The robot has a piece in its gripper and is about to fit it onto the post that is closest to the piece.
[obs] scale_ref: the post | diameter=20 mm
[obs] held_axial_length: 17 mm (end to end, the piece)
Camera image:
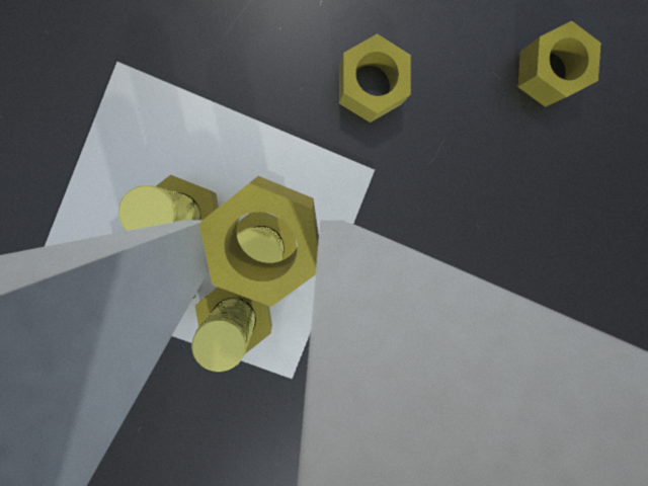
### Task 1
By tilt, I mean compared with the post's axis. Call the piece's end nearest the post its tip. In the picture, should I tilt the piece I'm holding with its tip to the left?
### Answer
Yes

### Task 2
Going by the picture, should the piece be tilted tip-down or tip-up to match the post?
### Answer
tip-down

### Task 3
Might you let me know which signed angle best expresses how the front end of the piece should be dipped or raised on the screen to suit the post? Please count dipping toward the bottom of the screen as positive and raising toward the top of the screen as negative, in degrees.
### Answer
+14°

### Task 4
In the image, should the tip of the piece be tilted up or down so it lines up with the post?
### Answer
down

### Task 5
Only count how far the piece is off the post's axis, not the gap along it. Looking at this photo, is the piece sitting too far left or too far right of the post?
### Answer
It's sitting too far right.

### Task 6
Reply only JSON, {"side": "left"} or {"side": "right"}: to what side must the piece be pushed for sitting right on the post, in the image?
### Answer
{"side": "left"}

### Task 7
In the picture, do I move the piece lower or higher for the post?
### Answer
Move it lower in the picture.
